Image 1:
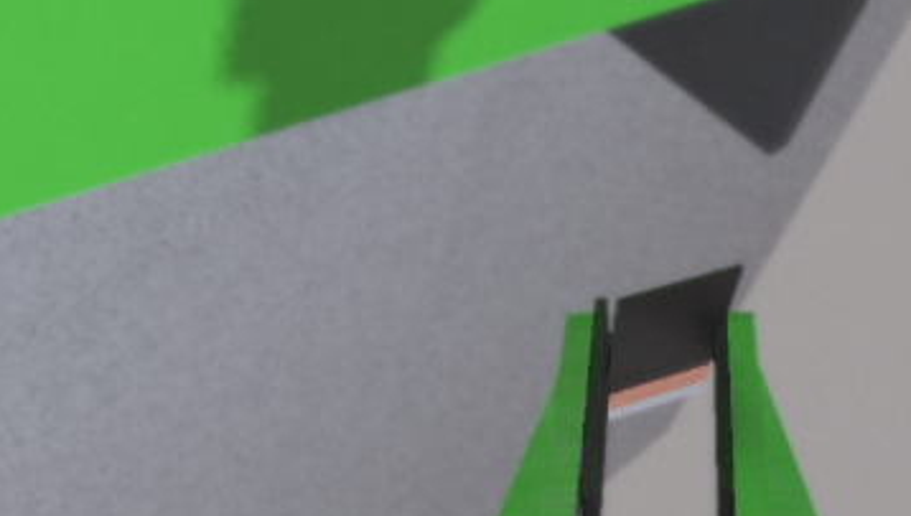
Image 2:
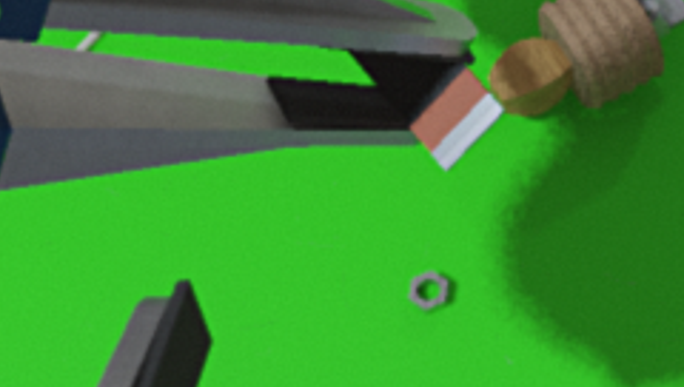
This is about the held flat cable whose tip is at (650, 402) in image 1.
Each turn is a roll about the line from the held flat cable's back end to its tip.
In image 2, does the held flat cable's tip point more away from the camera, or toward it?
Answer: toward

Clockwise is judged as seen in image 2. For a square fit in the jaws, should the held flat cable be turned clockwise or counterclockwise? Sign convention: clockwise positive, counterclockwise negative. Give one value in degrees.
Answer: -20.0

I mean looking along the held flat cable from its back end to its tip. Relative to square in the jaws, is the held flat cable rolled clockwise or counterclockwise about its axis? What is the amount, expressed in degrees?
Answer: 20.0° counterclockwise

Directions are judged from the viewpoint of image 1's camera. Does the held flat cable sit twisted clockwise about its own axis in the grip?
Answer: no
